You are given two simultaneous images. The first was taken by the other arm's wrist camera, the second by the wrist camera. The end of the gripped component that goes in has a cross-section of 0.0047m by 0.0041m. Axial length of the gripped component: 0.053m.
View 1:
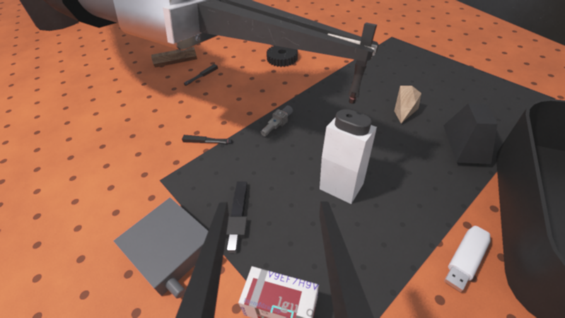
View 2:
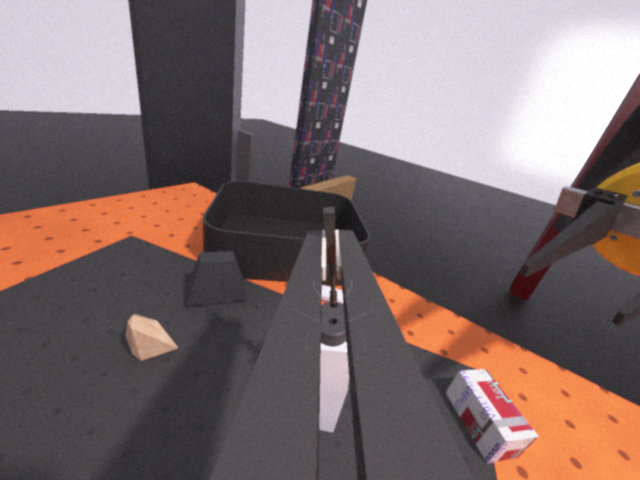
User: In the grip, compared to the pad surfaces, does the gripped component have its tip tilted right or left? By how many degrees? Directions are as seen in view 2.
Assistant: 3° right
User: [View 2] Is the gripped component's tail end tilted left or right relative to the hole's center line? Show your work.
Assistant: Tip at (333, 305)
50 mm back along its center line: (329, 216)
If it were straight, that would be at (339, 216)
The difference has a component of 10.2 px left
At about 2.27 px/mm, that's 10.2 / 2.27 = 4.5 mm
Its tail end leans asin(4.5 / 50) = 5° that way, so its tip points right
=> Left
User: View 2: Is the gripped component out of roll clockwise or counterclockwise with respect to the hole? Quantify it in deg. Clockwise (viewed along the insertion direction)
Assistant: Can't tell exactly from this view: somewhere between 21° clockwise and 16° counterclockwise. I'd look again from closer, or from another side.
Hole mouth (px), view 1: (349, 115)
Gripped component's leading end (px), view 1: (351, 102)
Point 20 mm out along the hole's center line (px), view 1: (354, 91)
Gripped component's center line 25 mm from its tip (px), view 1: (360, 68)
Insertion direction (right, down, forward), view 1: [-0.04, 0.76, 0.65]
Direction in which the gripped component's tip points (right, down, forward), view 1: [-0.09, 0.80, 0.59]
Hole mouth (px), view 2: (333, 321)
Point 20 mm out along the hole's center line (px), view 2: (334, 291)
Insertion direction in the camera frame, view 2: [-0.03, 0.89, 0.45]
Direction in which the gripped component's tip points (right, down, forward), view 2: [0.06, 0.90, 0.44]
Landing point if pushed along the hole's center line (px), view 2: (332, 321)
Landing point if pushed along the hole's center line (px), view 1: (349, 115)
